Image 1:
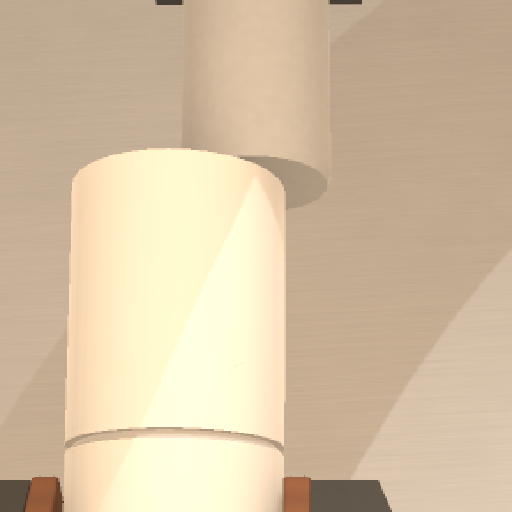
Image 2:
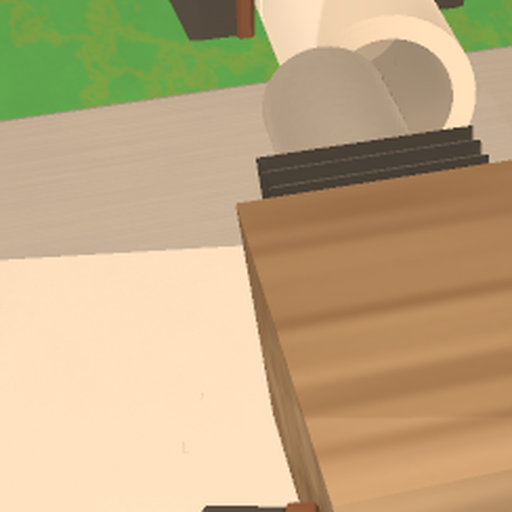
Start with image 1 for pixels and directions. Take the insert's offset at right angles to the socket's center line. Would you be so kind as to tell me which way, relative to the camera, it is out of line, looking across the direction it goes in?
Toward the camera
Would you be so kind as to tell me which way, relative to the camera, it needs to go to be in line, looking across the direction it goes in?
Away from the camera
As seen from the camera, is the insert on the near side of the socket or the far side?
near
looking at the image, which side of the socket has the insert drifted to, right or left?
right
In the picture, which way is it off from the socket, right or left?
right
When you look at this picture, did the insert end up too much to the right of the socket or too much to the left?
right
